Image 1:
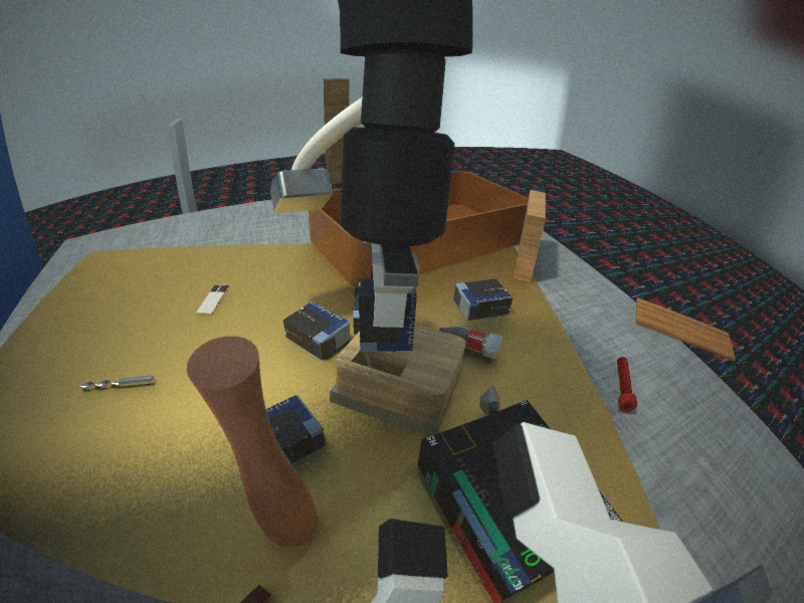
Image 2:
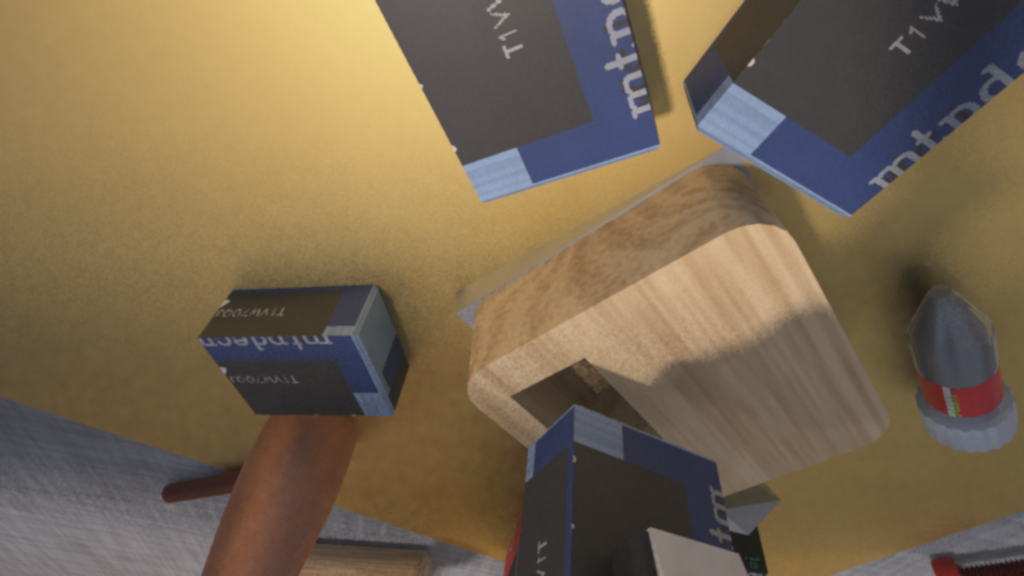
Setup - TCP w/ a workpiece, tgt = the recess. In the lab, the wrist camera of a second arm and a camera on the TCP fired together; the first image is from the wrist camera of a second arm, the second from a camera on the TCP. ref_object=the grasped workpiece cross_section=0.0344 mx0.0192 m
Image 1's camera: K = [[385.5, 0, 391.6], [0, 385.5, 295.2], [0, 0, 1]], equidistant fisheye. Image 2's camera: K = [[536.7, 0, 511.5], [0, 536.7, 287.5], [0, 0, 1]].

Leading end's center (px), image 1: [385, 343]
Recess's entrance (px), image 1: [380, 360]
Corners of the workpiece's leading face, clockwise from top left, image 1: [361, 335], [408, 334], [410, 351], [361, 352]
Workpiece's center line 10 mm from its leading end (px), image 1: [385, 331]
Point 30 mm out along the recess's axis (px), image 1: [383, 323]
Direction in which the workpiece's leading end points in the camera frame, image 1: [-0.03, 0.83, 0.56]
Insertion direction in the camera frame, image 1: [-0.08, 0.88, 0.47]
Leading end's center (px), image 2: [620, 450]
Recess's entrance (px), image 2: [590, 419]
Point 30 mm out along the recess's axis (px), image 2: [607, 545]
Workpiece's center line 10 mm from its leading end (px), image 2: [622, 494]
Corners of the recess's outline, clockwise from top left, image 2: [509, 396], [584, 357], [664, 440], [594, 469]
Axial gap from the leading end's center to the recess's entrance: 11 mm
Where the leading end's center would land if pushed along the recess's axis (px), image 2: [613, 409]
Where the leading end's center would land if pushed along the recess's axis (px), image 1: [384, 356]
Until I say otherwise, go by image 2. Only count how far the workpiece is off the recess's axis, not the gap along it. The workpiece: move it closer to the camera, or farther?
Farther
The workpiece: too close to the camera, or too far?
Too close
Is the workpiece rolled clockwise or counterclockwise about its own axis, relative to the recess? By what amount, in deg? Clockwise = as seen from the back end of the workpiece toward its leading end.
25 deg counterclockwise
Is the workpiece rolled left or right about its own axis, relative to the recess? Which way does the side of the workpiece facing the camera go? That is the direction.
Left
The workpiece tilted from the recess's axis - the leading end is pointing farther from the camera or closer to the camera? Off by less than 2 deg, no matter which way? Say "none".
Closer
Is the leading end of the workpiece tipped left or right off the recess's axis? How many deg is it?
6 deg right
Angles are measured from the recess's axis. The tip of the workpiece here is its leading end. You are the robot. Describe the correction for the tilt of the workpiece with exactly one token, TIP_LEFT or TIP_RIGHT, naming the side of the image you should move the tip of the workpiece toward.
TIP_LEFT
